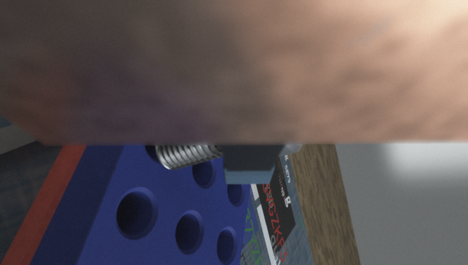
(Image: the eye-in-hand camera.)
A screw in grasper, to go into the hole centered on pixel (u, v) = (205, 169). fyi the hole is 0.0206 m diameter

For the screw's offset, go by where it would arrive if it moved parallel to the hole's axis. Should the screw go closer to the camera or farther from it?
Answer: Farther

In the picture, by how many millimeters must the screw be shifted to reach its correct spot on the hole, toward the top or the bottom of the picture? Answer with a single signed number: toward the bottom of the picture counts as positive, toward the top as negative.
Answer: +12.9 mm

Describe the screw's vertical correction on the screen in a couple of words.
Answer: Move it down

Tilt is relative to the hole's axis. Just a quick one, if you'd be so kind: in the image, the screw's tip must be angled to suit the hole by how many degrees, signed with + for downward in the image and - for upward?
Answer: -7°

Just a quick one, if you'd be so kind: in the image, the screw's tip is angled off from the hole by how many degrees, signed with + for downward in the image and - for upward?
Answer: +7°

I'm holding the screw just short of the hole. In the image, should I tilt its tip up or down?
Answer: Up
